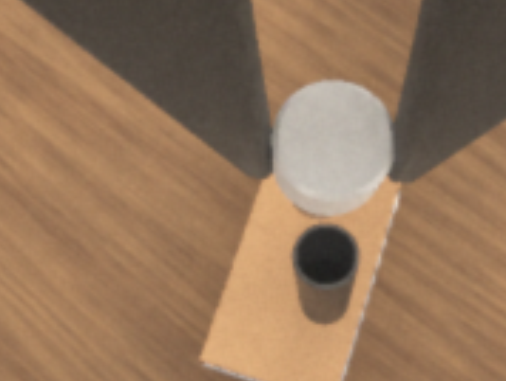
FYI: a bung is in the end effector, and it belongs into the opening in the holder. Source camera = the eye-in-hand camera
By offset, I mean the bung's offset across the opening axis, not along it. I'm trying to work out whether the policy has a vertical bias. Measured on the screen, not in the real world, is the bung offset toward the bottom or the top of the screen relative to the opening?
Top

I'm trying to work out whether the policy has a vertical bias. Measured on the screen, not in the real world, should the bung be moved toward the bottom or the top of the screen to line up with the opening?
Bottom

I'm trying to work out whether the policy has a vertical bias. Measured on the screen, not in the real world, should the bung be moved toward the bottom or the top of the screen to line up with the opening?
Bottom

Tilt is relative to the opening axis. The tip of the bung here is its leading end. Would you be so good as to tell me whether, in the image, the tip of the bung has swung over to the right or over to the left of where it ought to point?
It has swung 3° over to the left.

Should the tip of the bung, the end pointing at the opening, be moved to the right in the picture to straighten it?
Yes

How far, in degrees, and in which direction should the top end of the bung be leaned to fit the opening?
3° to the left

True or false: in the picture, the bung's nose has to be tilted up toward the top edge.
False

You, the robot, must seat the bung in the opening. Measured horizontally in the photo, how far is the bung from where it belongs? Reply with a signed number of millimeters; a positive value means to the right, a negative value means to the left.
-2 mm

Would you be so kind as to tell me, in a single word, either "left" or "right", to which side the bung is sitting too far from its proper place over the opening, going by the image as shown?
left
